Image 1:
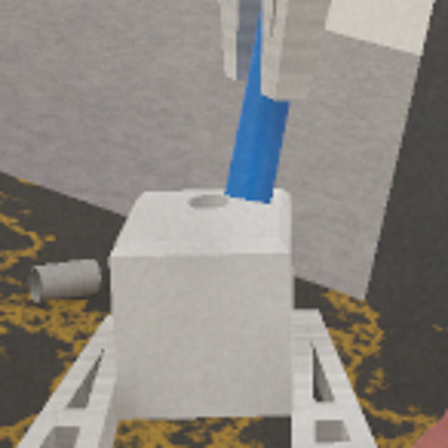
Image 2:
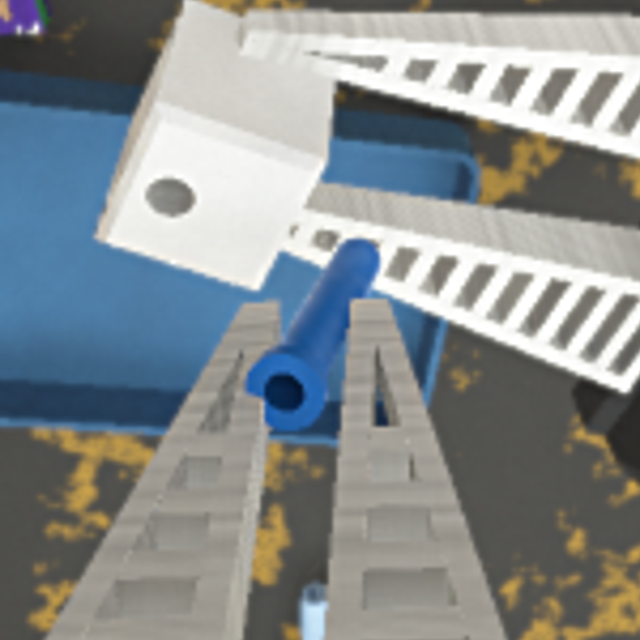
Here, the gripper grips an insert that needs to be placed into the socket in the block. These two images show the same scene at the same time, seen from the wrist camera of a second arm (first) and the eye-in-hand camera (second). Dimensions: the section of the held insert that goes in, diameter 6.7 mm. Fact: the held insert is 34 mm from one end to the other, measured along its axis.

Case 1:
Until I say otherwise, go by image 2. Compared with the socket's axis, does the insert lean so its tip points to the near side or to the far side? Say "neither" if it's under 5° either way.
Far side
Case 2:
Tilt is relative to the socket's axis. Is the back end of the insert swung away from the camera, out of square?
No
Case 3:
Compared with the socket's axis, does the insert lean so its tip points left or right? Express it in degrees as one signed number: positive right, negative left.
14.3
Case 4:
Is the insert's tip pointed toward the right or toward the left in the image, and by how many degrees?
Toward the right, 14.3°
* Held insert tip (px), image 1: (247, 199)
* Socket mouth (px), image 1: (208, 201)
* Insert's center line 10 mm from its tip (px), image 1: (261, 128)
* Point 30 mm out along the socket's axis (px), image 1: (201, 25)
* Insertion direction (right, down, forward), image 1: [0.02, 0.99, 0.17]
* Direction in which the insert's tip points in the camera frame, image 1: [-0.18, 0.97, -0.15]
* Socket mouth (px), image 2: (170, 197)
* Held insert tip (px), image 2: (357, 260)
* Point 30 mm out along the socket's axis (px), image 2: (128, 366)
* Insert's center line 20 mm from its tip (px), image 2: (317, 332)
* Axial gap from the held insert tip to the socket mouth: 9.6 mm
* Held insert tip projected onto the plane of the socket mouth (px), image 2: (360, 212)
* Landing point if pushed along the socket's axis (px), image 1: (249, 264)
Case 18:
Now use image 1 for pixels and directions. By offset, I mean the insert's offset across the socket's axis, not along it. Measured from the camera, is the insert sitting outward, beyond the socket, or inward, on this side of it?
Inward
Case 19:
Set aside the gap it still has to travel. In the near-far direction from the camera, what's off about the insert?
It's too near the camera.
